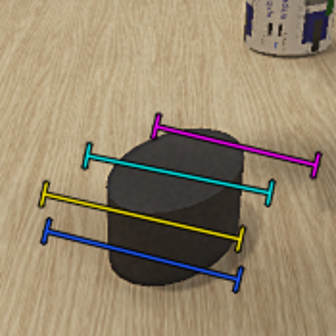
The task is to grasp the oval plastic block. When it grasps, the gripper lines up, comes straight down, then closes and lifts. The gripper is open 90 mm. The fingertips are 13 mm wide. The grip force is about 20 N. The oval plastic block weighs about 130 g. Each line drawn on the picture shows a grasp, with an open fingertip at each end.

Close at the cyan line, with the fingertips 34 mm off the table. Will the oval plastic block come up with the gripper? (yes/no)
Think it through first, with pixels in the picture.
Open fingertips: (87, 155) and (269, 193)
Way in: clear.
The fingers overlap it by 4 mm from their tips.
Width at the pads: 54 mm
Once gripped, the pads press on it head-on.
Weight: about 130 g
Center of mass: (176, 202), 0 mm horizontally from the middle of where it's gripped
The pads can hold that.
Answer: yes
